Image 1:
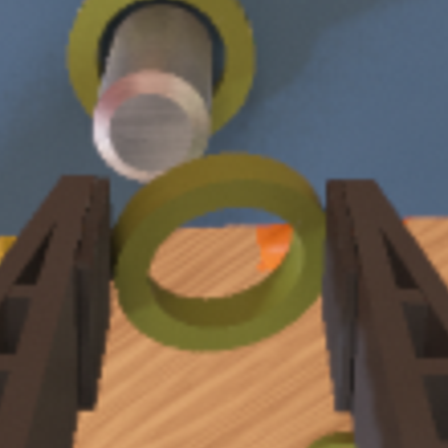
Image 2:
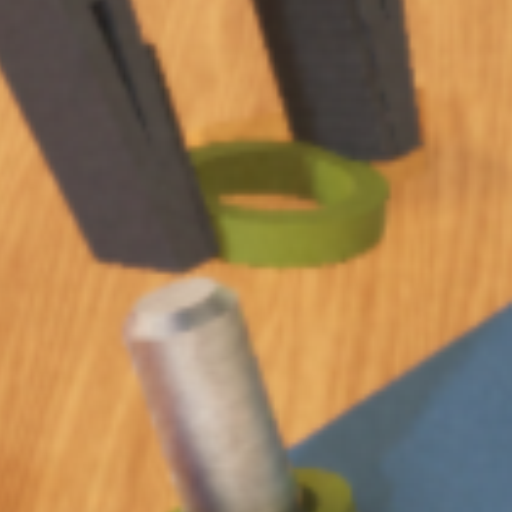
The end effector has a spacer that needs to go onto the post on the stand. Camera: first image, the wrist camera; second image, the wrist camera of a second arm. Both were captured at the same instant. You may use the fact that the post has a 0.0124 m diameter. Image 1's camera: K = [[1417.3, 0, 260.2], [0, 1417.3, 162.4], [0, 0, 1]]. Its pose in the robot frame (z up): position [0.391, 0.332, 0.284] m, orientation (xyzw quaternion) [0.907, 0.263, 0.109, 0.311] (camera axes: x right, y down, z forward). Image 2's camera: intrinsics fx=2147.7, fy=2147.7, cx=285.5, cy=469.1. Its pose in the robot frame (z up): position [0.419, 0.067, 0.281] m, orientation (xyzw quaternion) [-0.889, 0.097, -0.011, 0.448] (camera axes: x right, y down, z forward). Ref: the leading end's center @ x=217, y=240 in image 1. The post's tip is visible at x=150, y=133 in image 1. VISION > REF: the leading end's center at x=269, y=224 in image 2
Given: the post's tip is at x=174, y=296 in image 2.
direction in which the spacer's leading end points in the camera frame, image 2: [-0.06, 0.88, 0.48]
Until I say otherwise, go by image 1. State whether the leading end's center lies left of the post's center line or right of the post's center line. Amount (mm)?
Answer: 8 mm right
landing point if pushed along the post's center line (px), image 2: x=285, y=276
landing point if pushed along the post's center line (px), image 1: x=217, y=219
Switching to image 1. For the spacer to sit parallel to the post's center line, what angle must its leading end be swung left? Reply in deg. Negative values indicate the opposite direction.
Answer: -13.3
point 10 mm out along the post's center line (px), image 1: x=145, y=167
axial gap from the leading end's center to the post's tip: 6 mm
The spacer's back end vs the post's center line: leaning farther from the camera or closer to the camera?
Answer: farther
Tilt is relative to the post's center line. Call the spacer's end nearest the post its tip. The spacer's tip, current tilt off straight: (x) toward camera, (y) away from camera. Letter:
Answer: x
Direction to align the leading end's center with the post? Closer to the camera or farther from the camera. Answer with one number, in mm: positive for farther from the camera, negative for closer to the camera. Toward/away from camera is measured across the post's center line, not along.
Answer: -9
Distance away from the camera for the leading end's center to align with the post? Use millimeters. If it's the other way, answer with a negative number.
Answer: -9
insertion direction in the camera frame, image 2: [0.27, 0.88, 0.40]
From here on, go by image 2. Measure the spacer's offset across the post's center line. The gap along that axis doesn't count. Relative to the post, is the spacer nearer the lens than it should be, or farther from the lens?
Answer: Nearer
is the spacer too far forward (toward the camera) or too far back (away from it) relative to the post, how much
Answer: too far forward, 4 mm
